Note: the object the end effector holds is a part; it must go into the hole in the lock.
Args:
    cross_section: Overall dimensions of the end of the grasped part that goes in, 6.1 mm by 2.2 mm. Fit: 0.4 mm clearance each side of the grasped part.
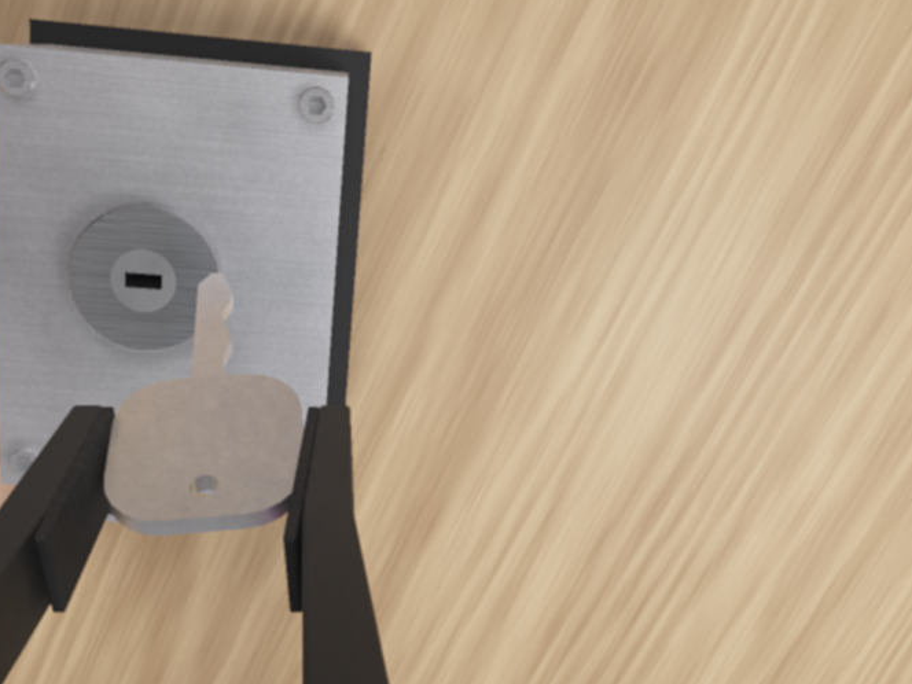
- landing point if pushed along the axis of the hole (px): [225, 264]
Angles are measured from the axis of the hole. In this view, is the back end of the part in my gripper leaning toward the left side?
No
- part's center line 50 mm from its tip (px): [205, 496]
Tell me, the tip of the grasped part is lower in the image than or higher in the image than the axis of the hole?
higher
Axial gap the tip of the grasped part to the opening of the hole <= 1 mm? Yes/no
no
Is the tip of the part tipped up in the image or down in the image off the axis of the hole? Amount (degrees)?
up, 25°
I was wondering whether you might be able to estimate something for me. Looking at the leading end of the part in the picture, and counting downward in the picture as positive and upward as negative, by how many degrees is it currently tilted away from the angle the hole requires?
-25°
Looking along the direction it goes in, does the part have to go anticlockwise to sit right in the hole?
No
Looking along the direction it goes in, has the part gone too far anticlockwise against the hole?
Yes
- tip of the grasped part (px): [217, 277]
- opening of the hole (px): [143, 280]
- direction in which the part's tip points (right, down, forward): [-0.12, -0.67, 0.74]
